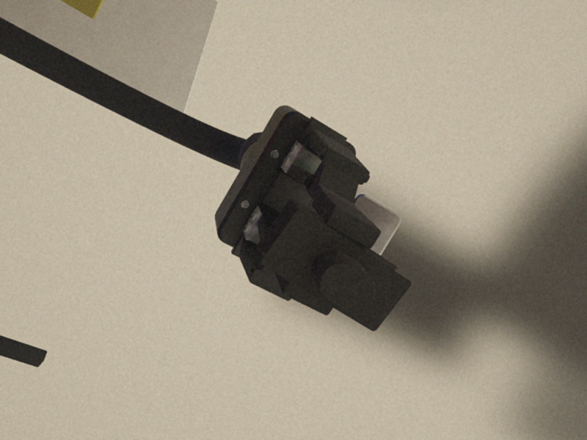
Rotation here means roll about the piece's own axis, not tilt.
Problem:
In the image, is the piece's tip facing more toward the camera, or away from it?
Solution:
toward

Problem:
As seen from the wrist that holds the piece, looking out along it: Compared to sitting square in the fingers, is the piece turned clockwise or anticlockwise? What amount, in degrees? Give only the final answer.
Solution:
4.3° anticlockwise
